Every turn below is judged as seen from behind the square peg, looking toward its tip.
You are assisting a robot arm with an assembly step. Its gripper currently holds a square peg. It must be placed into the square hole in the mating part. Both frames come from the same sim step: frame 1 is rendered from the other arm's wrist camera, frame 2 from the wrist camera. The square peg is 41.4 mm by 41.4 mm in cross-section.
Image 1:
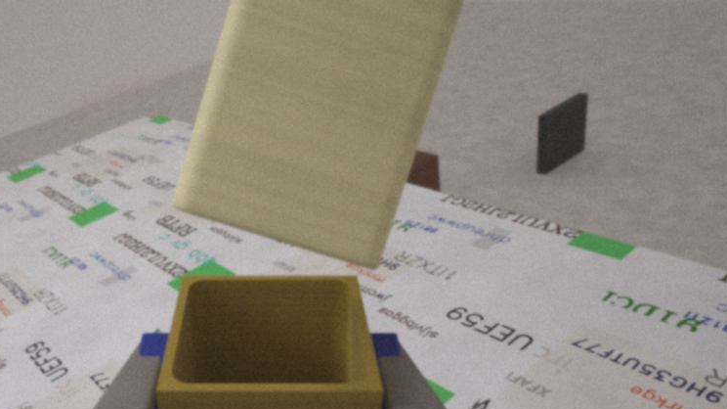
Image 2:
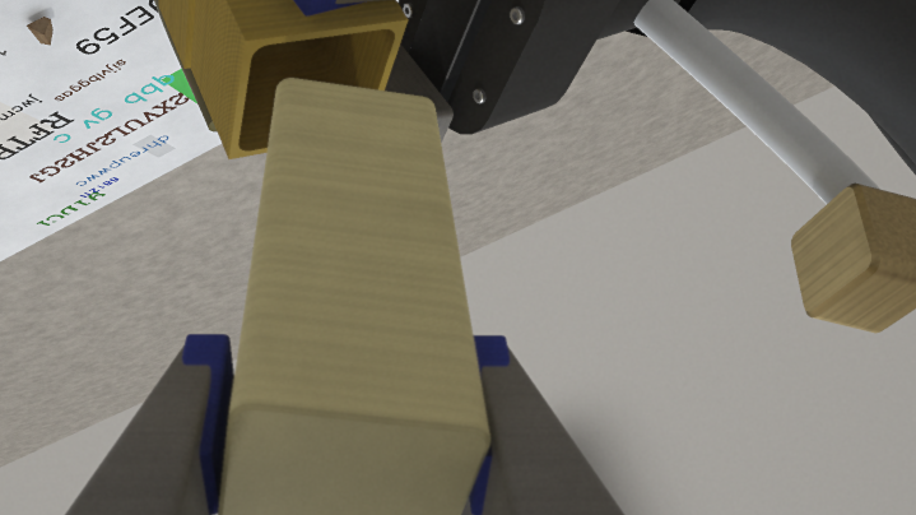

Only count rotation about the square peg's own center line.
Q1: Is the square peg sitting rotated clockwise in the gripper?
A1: yes
